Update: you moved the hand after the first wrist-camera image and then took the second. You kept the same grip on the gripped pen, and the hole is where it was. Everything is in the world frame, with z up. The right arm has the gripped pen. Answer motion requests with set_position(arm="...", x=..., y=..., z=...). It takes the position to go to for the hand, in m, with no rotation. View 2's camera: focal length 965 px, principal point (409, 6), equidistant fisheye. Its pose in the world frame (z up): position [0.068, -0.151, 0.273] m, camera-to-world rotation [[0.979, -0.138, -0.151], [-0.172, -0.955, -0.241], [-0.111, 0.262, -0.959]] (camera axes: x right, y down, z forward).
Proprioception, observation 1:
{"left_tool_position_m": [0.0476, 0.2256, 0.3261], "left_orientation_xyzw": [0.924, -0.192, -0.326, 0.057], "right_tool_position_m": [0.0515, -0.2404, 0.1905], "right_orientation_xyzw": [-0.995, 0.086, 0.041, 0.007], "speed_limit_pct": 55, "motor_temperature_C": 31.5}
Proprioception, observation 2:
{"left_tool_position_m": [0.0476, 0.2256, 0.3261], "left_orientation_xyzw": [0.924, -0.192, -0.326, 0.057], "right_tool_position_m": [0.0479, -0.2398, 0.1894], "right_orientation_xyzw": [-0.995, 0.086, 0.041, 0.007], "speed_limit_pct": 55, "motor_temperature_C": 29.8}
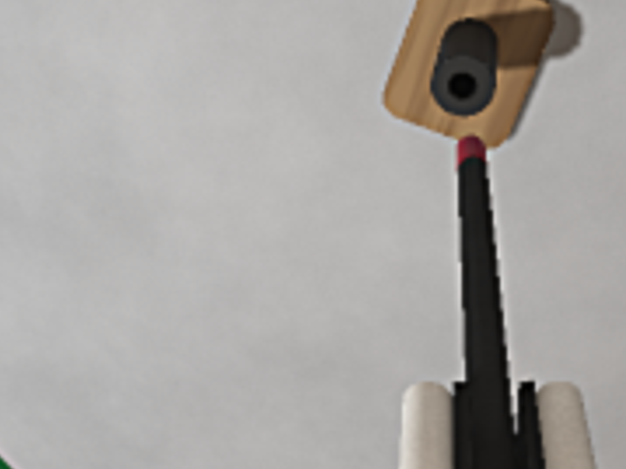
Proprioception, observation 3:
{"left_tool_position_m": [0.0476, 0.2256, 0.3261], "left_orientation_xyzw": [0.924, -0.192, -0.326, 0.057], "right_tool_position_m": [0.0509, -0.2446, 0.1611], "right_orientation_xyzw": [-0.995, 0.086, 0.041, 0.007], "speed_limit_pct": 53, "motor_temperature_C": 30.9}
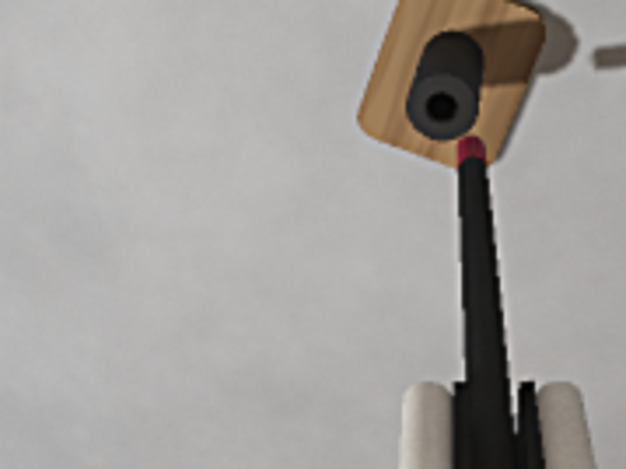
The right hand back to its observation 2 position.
set_position(arm="right", x=0.0479, y=-0.2398, z=0.1894)

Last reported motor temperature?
30.9 C

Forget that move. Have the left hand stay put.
set_position(arm="left", x=0.0476, y=0.2256, z=0.3261)
